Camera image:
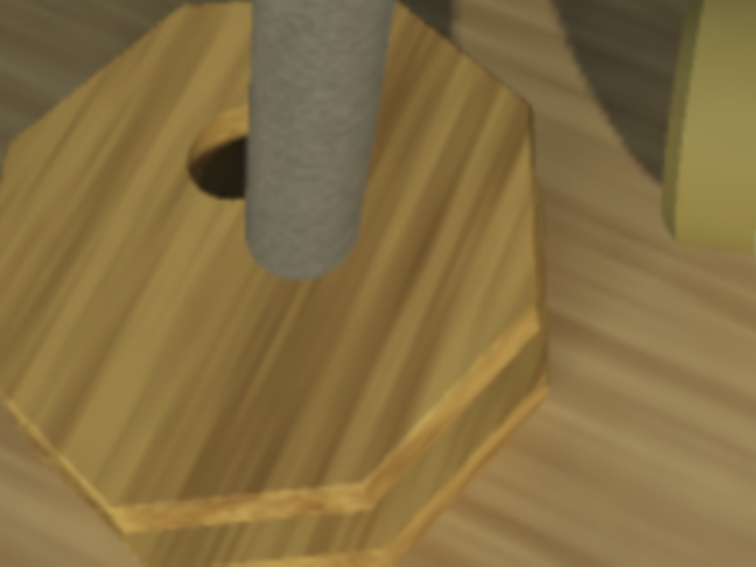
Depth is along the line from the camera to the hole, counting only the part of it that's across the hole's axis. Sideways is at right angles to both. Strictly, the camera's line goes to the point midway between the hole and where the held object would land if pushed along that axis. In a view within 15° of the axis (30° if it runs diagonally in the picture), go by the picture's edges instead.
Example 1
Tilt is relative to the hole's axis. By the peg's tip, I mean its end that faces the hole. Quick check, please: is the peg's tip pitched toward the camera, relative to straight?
No
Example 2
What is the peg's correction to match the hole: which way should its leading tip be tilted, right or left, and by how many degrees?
Right, 9 degrees
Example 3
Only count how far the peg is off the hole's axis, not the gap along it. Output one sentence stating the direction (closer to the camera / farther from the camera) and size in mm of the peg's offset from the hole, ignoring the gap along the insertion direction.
The peg is 27.6 mm closer to the camera.
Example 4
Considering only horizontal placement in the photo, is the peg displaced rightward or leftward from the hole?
It's displaced rightward.
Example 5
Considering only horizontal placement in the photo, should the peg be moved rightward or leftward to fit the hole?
It should be moved leftward.
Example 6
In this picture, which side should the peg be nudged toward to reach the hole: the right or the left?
It should be nudged toward the left.
